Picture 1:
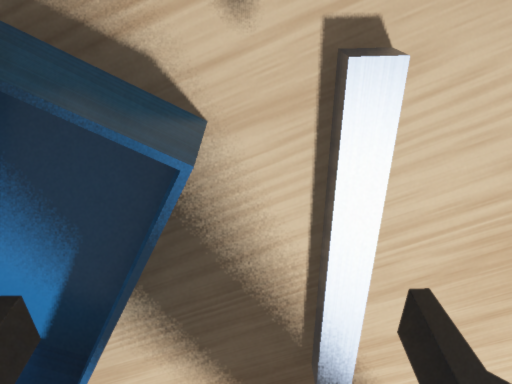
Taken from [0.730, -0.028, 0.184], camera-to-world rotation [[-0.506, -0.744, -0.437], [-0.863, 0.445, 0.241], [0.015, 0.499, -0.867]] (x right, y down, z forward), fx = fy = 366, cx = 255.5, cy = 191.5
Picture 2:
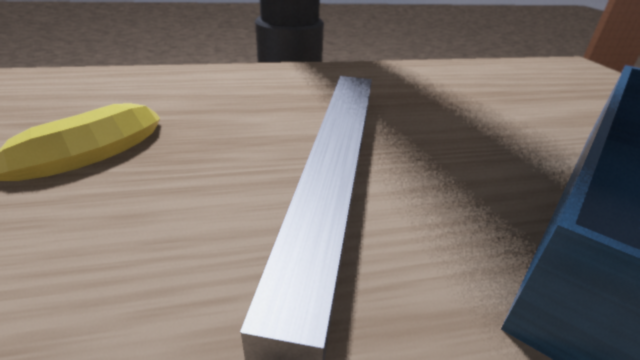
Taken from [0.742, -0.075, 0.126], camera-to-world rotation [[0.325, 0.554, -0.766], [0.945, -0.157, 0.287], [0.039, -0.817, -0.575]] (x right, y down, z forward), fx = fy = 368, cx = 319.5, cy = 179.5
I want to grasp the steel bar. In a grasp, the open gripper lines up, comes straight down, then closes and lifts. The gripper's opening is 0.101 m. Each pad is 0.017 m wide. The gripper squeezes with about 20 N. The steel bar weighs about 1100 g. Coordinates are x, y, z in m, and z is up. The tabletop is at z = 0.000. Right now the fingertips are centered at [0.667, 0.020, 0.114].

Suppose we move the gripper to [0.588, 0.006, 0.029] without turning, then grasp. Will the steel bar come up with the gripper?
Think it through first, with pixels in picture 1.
Open fingertips: [237, 273] and [417, 270]
Their height above the table: 0.029 m
Way in: clear.
Between the pads: nothing. They close 0.007 m short of it.
Answer: No
